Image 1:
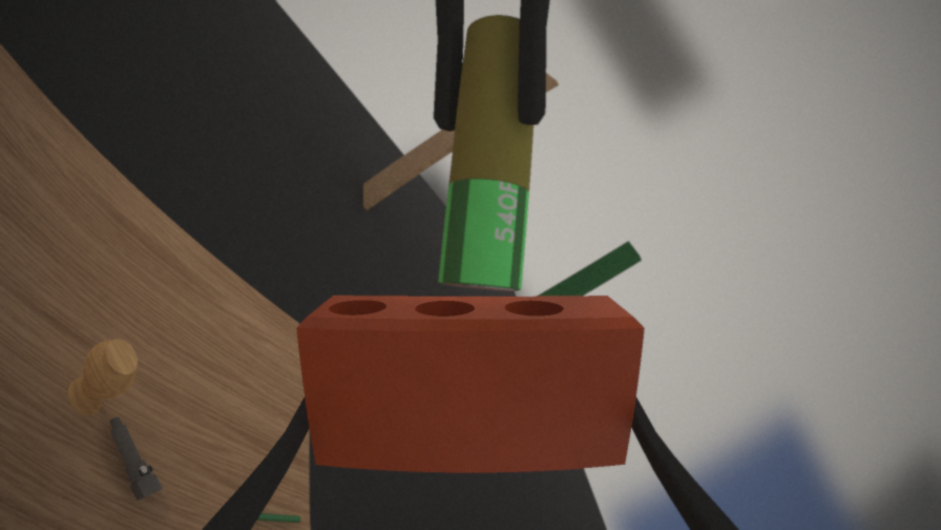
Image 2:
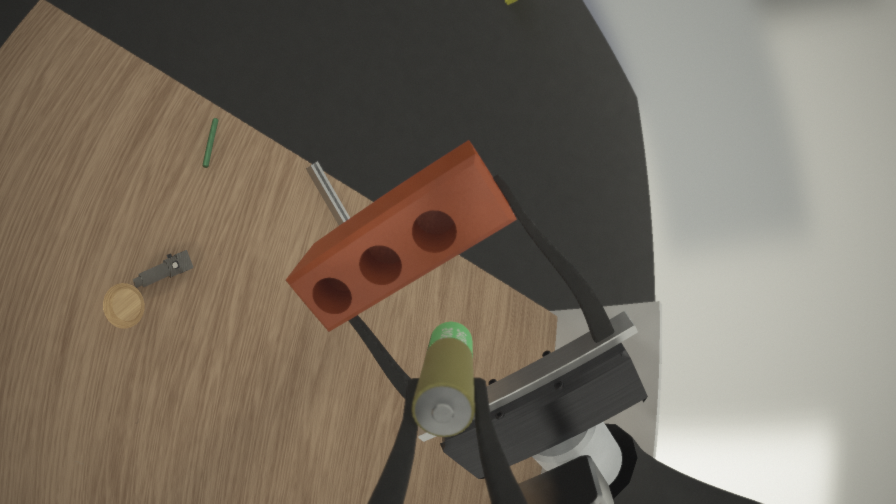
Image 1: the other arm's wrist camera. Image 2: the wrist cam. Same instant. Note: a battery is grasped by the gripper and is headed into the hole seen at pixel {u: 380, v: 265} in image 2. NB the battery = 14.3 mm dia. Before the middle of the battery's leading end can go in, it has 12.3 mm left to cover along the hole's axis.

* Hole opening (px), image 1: (444,308)
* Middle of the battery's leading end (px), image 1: (479,287)
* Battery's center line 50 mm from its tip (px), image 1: (502,34)
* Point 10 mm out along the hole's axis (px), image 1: (444,268)
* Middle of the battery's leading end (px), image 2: (451,341)
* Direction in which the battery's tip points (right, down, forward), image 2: [0.04, -0.12, 0.99]
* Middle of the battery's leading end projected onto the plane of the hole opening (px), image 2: (450,322)
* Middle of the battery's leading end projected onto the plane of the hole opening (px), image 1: (479,355)
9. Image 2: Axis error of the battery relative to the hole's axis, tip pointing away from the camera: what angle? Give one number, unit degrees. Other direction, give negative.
14
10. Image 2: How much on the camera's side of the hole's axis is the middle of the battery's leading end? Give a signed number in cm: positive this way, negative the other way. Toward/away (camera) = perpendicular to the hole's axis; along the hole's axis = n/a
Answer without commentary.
-1.88
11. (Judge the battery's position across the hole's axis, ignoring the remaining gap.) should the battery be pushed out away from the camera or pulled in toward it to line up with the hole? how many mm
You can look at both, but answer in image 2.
pulled in toward the camera, 18.8 mm
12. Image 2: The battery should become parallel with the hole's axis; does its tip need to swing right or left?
Left
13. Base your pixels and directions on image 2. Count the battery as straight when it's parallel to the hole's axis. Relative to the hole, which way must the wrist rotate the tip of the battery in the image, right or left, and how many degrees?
Left, 5 degrees
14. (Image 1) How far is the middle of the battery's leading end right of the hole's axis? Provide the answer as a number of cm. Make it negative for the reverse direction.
0.71
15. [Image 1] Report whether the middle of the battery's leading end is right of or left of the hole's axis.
Right
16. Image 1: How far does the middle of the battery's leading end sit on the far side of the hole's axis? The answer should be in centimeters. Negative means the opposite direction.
-3.23
